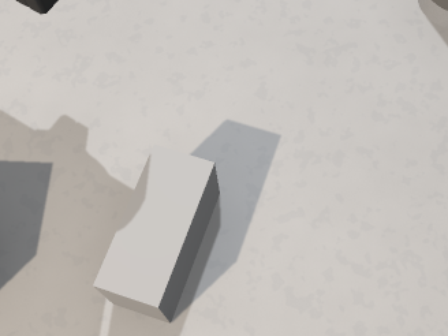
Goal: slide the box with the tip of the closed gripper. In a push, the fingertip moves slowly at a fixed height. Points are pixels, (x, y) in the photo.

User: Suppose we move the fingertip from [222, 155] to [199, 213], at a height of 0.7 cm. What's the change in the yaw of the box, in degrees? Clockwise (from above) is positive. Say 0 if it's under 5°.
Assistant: 14
